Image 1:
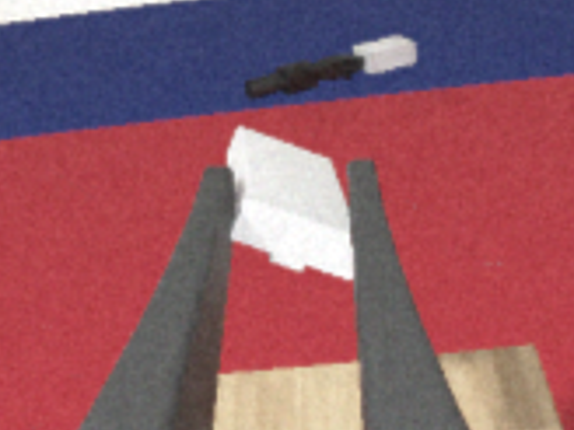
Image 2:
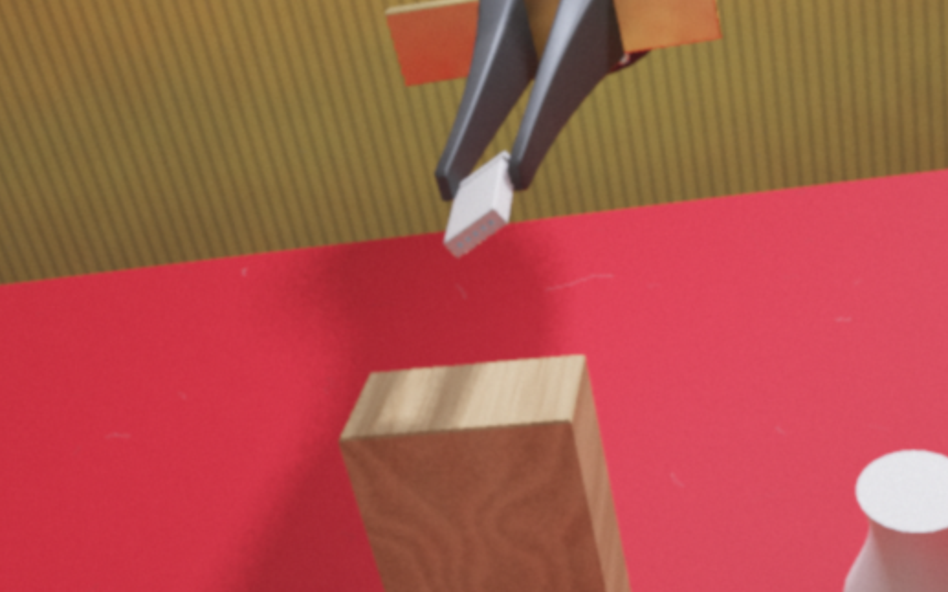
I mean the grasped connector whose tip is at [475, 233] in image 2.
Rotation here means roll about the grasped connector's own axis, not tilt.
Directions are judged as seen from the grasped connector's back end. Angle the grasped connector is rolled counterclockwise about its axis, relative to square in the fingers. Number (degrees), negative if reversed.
-26
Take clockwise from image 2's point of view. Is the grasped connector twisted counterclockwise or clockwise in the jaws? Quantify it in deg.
26° counterclockwise
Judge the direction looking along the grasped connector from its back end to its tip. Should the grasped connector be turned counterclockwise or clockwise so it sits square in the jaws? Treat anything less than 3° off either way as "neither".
counterclockwise
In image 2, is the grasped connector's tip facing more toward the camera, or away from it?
toward
